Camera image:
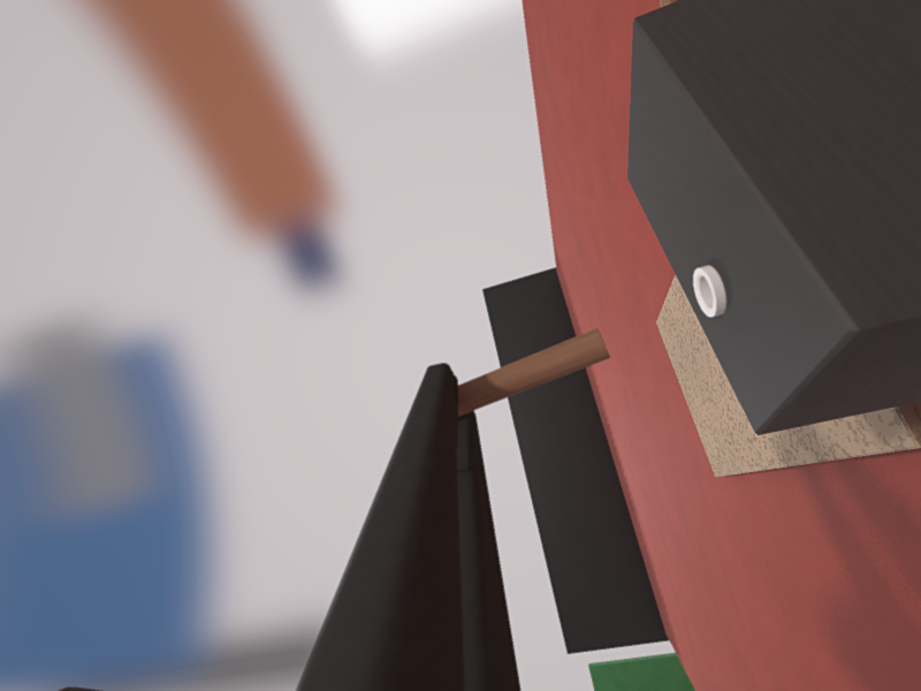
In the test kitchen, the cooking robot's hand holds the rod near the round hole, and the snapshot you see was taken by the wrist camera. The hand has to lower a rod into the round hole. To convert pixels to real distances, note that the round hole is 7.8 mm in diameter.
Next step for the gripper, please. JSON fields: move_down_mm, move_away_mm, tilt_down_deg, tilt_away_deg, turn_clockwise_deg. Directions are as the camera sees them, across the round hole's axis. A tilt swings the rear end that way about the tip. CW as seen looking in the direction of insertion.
{"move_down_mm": -5.2, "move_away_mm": 5.4, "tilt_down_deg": -8, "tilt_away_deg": -7, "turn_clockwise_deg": 0}
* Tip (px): [604, 342]
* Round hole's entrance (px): [704, 292]
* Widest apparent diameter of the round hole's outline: 34 px
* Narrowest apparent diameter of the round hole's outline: 12 px
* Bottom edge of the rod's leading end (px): [610, 357]
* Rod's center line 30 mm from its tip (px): [487, 389]
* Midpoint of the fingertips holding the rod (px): [453, 390]
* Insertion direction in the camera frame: [0.95, -0.26, -0.19]
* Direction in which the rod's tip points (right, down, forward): [0.87, -0.38, -0.30]
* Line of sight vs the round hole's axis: 71°

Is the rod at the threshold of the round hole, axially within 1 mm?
No
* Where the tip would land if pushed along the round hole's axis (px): [719, 312]
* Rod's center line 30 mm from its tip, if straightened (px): [478, 375]
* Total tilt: 11°
